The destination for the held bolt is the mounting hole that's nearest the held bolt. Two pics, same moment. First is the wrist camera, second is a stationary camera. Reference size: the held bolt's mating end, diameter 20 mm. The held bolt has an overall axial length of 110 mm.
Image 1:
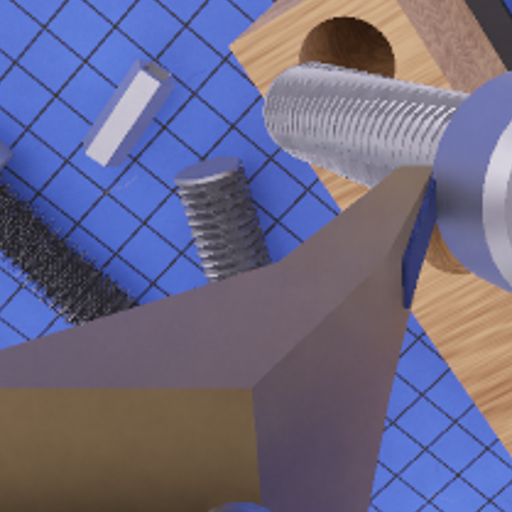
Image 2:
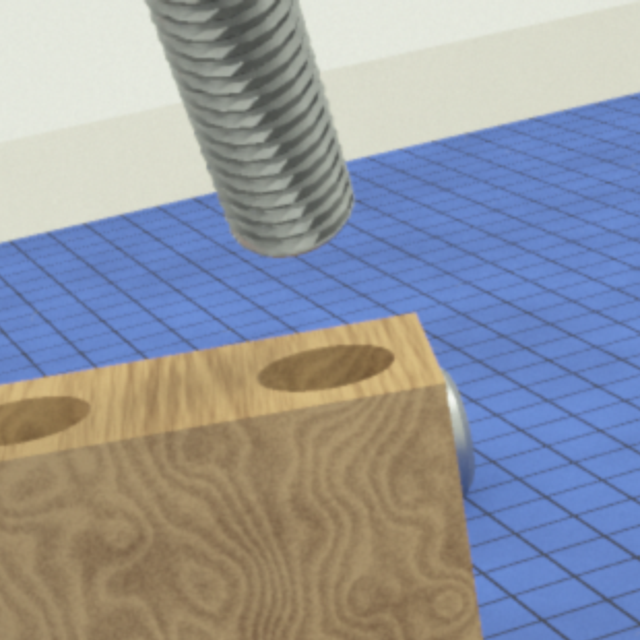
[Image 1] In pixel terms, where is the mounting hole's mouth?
[347, 63]
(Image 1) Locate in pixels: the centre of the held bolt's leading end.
[308, 109]
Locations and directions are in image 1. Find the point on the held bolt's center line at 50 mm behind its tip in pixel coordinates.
[406, 140]
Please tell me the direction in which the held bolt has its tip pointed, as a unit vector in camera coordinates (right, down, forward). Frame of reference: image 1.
[-0.51, -0.15, 0.85]
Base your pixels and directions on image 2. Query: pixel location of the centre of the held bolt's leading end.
[292, 211]
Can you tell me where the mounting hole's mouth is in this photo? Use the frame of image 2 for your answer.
[325, 367]
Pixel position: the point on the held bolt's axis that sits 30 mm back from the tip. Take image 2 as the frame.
[243, 62]
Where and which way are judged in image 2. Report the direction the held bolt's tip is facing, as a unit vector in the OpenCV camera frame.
[0.18, 0.52, 0.83]
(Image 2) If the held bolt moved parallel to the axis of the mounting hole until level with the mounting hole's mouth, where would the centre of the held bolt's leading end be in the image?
[317, 358]
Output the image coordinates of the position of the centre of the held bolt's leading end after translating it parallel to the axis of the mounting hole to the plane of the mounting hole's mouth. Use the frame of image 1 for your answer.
[329, 78]
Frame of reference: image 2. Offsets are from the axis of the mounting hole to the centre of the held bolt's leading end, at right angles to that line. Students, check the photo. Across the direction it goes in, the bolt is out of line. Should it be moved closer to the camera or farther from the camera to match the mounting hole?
Closer
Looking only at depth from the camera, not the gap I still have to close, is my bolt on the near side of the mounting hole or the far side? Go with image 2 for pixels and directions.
It's on the far side.
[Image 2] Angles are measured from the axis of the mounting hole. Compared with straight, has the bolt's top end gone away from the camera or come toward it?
Toward
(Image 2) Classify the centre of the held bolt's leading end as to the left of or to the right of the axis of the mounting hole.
Left
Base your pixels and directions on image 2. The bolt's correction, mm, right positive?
1.0 mm
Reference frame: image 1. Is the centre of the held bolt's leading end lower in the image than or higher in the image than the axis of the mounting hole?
Lower
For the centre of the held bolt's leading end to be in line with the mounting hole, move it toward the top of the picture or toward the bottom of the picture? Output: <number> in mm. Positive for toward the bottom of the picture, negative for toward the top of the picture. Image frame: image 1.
-3.5
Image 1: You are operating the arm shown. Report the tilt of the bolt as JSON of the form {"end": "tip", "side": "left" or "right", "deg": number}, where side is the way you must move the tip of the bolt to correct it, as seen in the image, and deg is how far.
{"end": "tip", "side": "right", "deg": 31}
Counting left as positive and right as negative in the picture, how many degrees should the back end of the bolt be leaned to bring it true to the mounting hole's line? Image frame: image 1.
31°
